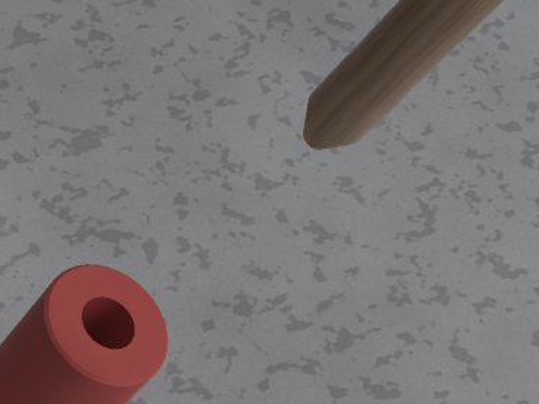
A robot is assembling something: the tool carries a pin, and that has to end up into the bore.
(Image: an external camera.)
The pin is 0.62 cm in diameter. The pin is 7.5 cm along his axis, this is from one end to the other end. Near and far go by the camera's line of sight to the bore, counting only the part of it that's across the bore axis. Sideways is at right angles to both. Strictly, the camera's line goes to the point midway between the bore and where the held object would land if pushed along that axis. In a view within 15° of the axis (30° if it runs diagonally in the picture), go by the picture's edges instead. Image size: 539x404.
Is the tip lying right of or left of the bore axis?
right

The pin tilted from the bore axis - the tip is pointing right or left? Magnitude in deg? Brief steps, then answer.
Tip at (314, 137)
10 mm back along its center line: (375, 76)
If it were straight, that would be at (374, 74)
The difference has a component of 2.2 px right
At about 11.25 px/mm, that's 2.2 / 11.25 = 0.2 mm
Its rear end leans asin(0.2 / 10) = 1° that way, so its tip points left
So: left, 1°
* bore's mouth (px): (108, 322)
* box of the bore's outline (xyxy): [81, 296, 134, 349]
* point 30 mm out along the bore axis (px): (243, 174)
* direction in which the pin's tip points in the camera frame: [-0.43, 0.37, 0.83]
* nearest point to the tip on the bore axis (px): (294, 118)
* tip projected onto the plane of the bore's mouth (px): (125, 338)
